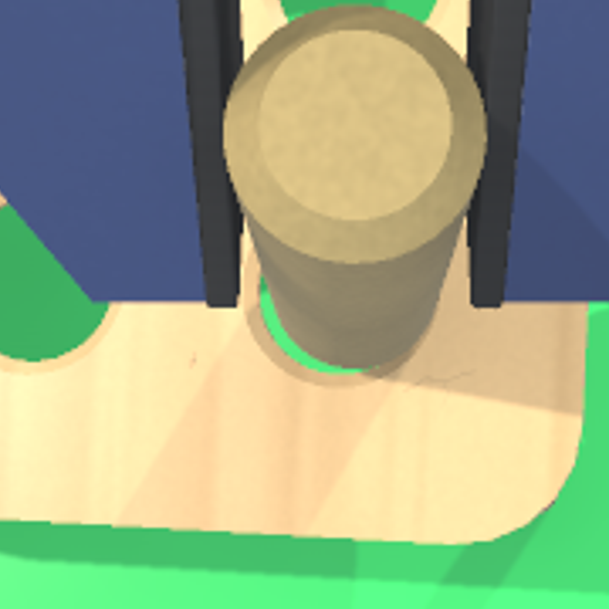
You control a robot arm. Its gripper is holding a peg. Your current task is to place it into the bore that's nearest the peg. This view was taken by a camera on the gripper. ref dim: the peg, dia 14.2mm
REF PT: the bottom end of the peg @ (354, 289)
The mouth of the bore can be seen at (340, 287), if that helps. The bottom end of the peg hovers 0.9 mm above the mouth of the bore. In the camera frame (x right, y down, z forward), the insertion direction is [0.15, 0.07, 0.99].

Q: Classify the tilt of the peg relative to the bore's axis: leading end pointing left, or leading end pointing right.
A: left

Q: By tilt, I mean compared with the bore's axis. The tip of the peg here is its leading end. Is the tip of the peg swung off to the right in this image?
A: No.

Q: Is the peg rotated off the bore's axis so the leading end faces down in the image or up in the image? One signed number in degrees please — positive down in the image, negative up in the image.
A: 1
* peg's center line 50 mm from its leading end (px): (354, 165)
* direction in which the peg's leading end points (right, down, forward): [0.00, 0.09, 1.00]
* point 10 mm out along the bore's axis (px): (320, 271)
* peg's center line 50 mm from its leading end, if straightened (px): (223, 179)
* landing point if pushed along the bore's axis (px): (356, 290)
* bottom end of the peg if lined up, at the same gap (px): (338, 286)
